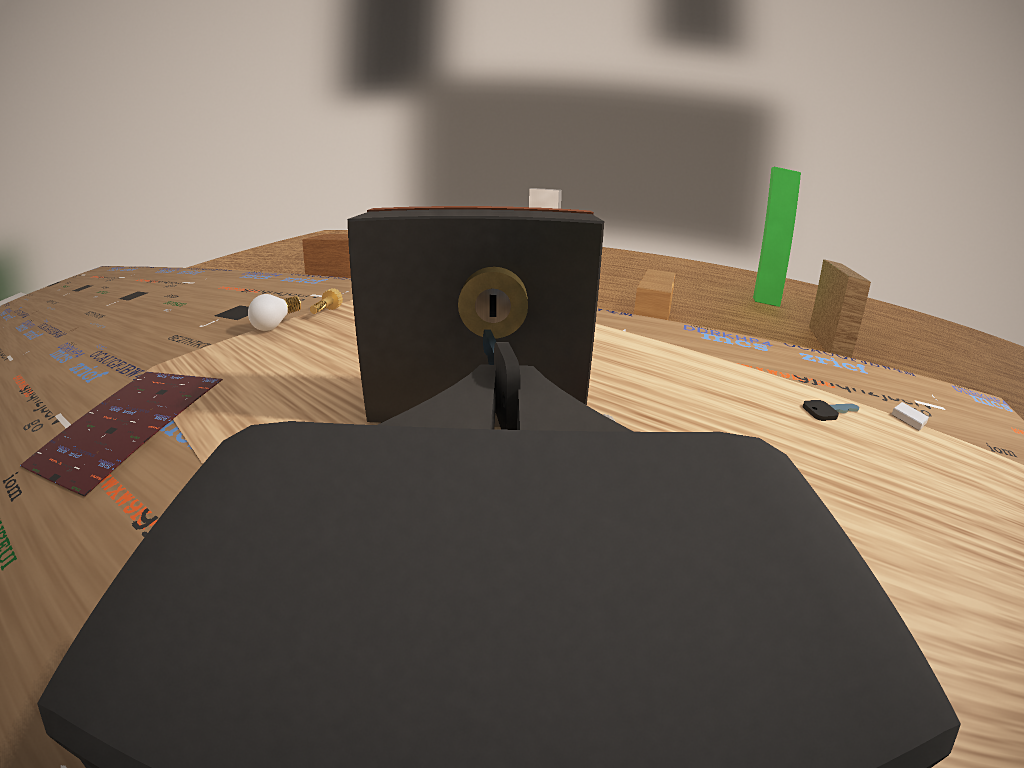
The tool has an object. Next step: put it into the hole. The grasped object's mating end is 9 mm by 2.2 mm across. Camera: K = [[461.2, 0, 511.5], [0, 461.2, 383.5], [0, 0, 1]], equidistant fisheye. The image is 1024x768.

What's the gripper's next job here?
Swing the object's rear end 10° left and 3° away from the camera, pivoting on its leading end. Shift the object 0.8 mm right. Then slide it straight in.

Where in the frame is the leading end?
[486, 339]

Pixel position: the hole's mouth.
[492, 305]

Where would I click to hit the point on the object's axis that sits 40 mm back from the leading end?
[506, 390]

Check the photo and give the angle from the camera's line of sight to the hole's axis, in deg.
17°

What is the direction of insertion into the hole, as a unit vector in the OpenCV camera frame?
[0.00, -0.45, 0.90]

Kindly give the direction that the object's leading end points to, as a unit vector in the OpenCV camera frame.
[-0.18, -0.42, 0.89]

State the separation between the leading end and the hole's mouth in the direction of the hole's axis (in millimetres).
39.3 mm

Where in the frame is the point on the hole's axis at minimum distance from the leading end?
[488, 339]

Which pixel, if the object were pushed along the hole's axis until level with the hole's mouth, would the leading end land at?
[491, 305]

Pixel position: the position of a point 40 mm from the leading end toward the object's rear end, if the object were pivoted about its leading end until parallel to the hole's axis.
[478, 394]

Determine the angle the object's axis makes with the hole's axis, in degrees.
11°
